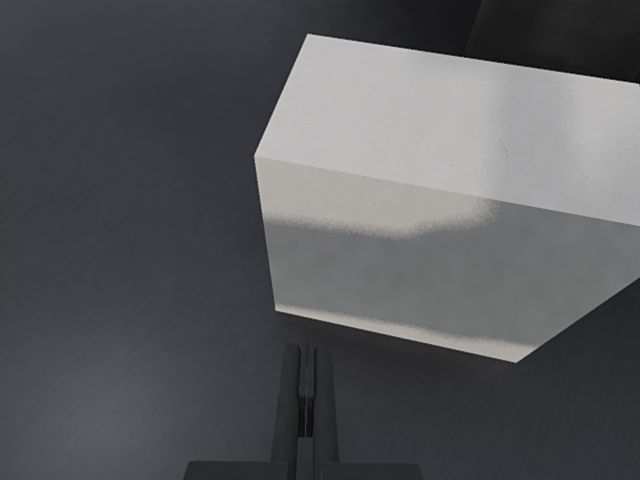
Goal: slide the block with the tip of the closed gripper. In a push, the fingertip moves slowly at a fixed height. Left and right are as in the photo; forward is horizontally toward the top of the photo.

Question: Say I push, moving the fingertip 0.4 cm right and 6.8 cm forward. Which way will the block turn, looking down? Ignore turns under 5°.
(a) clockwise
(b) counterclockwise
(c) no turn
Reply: a
